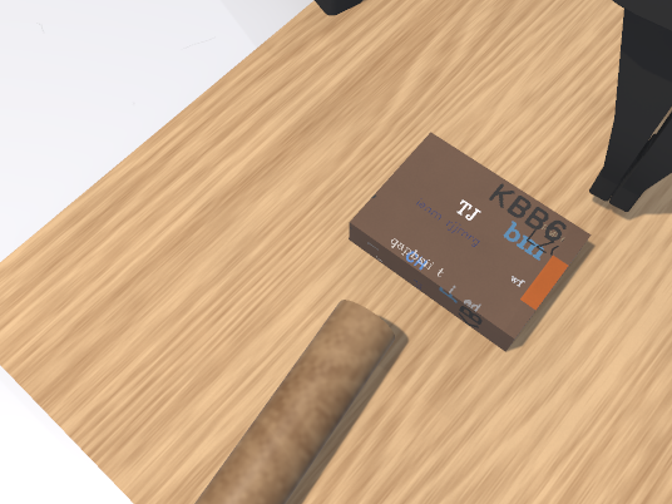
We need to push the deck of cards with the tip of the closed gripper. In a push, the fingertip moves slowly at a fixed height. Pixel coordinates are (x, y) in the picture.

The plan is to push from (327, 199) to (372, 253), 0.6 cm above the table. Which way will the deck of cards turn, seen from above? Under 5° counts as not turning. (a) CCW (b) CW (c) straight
a
